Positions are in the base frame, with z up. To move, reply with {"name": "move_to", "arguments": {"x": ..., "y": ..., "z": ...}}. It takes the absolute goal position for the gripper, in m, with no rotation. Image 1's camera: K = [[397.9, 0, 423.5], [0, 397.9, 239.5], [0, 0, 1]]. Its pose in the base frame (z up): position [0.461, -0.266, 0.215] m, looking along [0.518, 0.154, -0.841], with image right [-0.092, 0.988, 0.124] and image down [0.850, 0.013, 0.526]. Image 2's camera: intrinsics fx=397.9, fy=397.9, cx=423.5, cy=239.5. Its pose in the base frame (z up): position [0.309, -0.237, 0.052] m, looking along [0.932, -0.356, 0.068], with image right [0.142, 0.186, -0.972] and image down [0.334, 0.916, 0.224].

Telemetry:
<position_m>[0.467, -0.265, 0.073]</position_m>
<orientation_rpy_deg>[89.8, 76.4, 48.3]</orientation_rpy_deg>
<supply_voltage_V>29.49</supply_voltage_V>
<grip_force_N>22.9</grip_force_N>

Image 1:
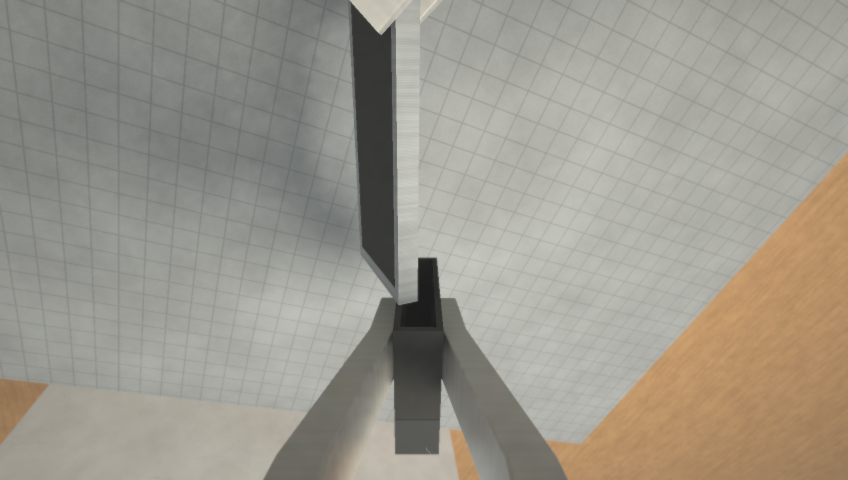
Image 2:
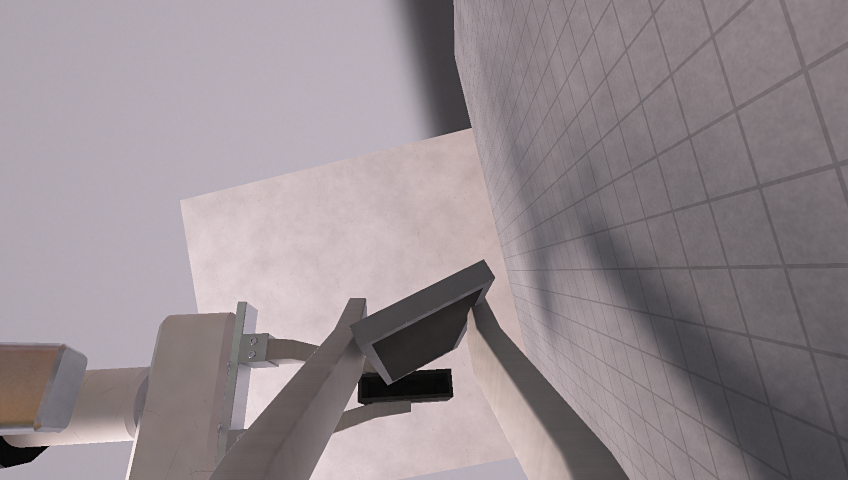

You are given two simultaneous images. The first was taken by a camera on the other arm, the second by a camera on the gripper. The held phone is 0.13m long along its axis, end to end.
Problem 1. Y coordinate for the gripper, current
-0.265 m
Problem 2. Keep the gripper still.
{"name": "move_to", "arguments": {"x": 0.467, "y": -0.265, "z": 0.073}}
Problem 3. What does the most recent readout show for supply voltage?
29.49 V
